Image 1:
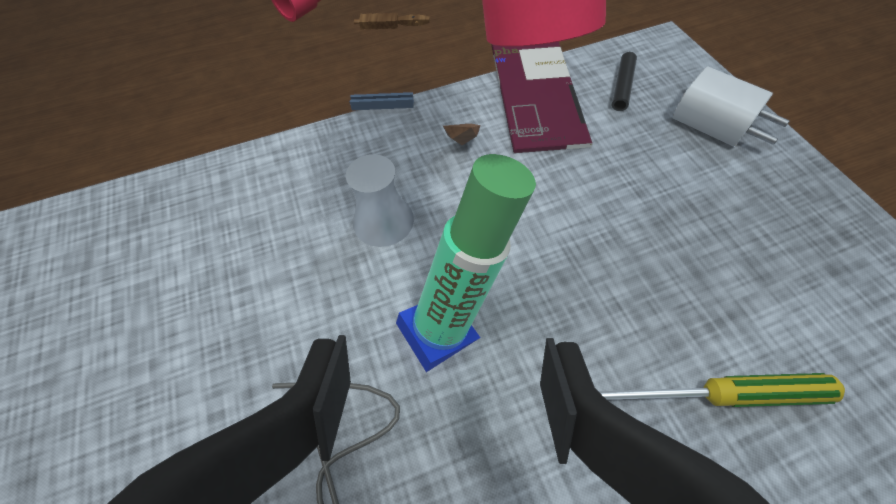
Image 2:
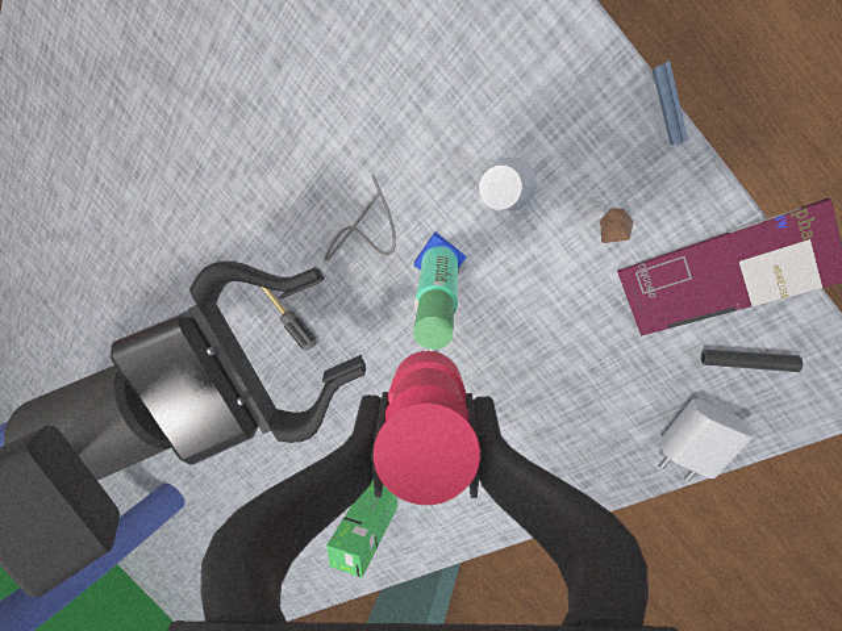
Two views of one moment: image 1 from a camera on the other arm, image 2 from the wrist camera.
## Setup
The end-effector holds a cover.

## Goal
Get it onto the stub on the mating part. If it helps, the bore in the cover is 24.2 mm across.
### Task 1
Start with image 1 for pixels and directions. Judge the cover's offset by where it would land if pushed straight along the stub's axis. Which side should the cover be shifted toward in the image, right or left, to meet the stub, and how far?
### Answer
Right, 5.4 mm
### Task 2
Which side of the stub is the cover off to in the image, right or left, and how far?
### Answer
Left, 5.4 mm
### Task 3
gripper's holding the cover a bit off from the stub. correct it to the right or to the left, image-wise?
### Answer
to the right
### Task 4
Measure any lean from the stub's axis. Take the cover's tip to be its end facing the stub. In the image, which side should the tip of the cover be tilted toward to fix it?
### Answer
Left
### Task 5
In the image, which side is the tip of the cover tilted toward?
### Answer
Right
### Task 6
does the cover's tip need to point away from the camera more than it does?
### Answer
yes
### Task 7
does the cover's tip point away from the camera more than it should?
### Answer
no
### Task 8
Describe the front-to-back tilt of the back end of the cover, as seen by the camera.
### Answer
Leaning away from the camera
